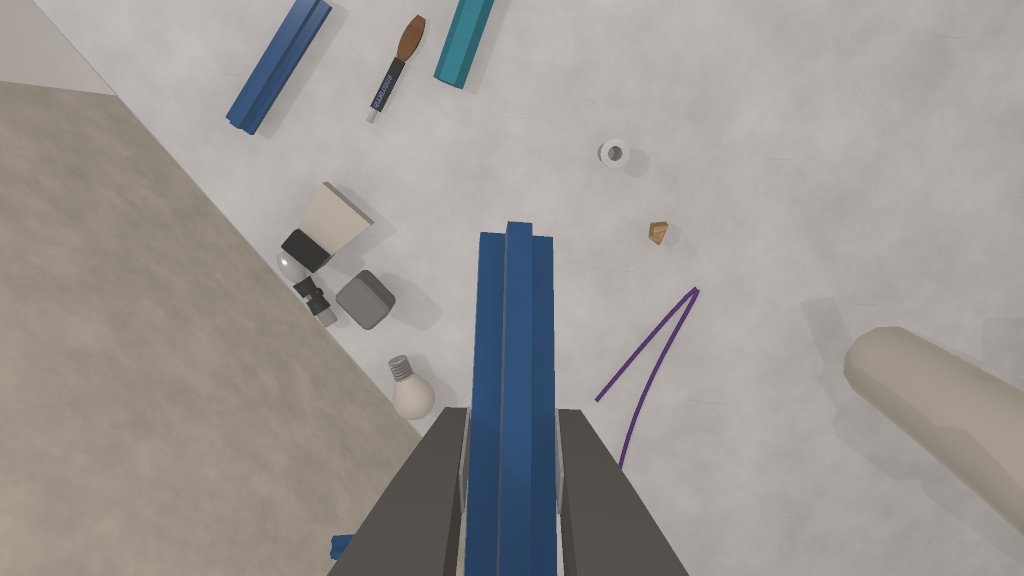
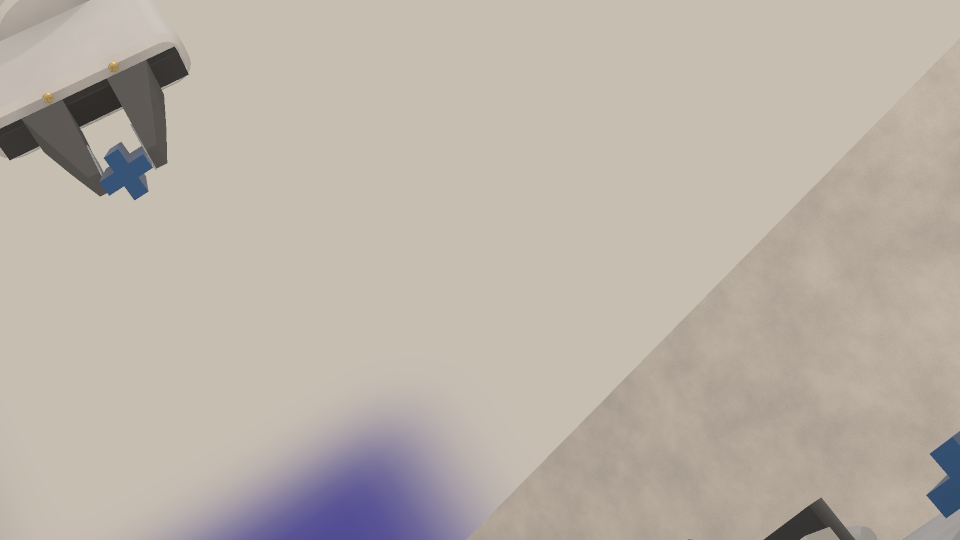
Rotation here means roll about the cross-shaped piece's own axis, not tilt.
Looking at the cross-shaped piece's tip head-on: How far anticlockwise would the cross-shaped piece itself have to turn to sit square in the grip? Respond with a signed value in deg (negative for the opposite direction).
-6

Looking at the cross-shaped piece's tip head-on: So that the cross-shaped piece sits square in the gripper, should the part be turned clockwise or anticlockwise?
Clockwise

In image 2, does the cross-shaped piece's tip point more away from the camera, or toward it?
Toward

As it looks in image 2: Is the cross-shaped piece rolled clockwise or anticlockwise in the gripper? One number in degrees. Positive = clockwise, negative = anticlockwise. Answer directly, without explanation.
-6
